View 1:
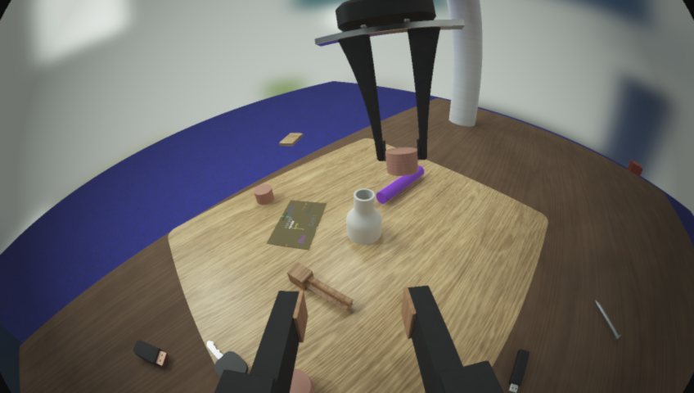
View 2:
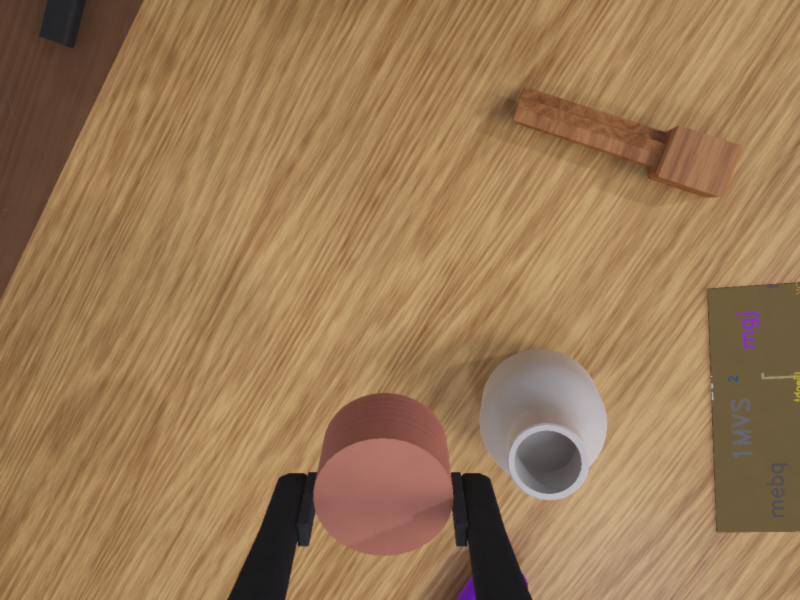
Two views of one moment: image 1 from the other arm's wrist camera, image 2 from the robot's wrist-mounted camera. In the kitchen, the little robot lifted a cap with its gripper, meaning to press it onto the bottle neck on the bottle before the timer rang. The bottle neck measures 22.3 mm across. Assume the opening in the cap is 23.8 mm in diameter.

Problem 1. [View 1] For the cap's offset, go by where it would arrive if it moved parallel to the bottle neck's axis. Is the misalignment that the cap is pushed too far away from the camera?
No
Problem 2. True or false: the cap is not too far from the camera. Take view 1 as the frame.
True
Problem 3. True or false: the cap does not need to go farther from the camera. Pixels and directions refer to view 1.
False
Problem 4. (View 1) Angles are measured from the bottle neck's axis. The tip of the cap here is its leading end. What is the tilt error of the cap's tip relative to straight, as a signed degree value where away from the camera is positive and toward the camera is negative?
-14°
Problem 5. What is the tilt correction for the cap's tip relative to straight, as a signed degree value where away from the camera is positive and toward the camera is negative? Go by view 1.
+14°
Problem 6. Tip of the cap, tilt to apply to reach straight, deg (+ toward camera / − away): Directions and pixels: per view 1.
-14°
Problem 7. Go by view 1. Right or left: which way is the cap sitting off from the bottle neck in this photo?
right
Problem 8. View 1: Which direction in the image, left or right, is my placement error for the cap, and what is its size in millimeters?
Right, 35 mm
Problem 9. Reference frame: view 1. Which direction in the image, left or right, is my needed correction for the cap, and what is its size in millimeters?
Left, 35 mm
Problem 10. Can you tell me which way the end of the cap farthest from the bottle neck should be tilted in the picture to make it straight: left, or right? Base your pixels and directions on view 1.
Right
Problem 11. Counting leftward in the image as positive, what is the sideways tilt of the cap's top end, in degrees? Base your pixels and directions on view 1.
7°
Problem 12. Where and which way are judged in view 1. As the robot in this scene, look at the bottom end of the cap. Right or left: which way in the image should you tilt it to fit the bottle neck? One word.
left
